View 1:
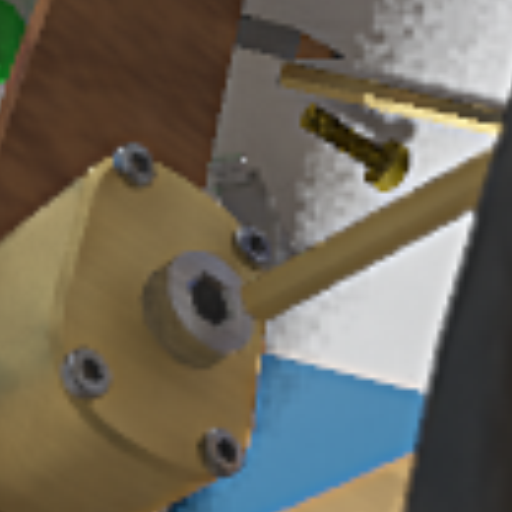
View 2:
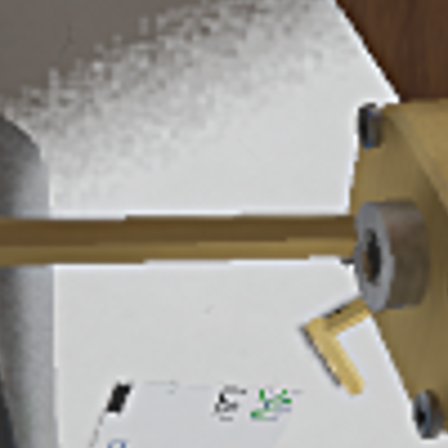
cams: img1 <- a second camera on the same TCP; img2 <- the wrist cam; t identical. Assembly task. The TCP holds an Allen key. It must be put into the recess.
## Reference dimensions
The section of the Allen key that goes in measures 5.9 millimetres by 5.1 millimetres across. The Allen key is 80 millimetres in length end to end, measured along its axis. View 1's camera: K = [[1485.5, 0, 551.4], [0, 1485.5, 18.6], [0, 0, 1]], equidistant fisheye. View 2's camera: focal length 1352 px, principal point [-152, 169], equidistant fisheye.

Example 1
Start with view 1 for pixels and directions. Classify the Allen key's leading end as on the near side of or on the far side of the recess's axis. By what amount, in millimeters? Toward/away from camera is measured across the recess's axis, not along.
2.4 mm to the far side
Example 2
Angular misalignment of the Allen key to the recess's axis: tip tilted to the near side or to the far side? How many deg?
3° to the near side
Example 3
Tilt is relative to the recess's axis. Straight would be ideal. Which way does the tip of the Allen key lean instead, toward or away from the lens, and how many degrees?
Toward the lens, 3°
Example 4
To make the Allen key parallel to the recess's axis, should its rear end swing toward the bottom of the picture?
No
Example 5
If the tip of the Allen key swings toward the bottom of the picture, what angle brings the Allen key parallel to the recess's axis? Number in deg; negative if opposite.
+3
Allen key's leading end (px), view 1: [254, 303]
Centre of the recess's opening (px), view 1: [212, 300]
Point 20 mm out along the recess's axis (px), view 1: [325, 227]
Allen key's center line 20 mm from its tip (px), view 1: [379, 235]
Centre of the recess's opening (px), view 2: [371, 256]
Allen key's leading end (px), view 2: [350, 234]
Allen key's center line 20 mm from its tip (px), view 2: [195, 238]
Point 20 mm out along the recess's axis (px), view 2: [218, 272]
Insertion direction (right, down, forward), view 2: [1.00, -0.08, -0.01]
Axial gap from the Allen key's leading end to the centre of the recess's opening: 3.3 mm
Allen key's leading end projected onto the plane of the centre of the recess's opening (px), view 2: [375, 231]
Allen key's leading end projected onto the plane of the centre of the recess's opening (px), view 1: [236, 314]
